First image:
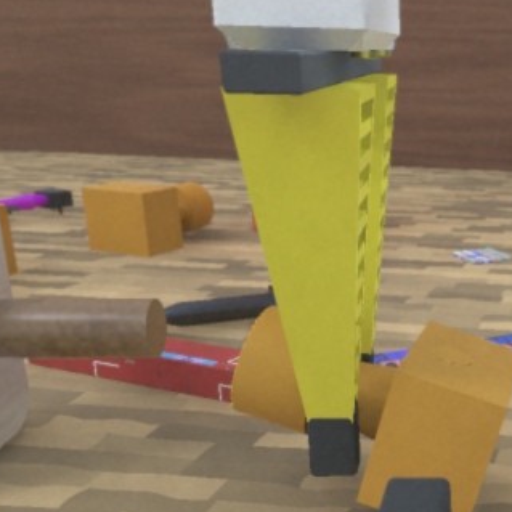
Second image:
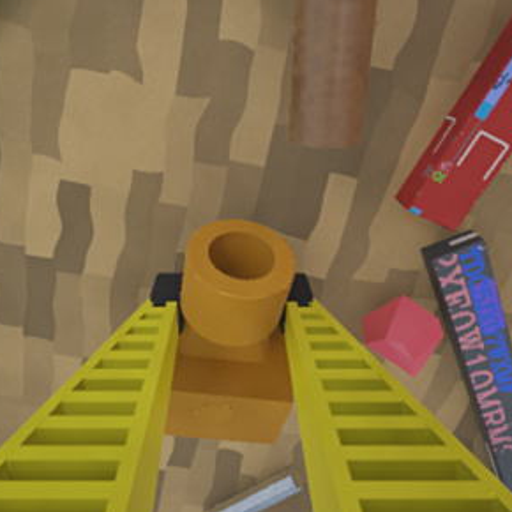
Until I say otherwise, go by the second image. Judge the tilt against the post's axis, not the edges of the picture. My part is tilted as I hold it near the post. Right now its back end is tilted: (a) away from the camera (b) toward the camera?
a

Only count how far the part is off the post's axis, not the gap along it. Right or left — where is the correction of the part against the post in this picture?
Right

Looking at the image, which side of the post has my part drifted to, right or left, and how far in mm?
Left, 16.7 mm

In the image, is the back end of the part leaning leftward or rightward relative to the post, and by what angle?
Leftward, 10°
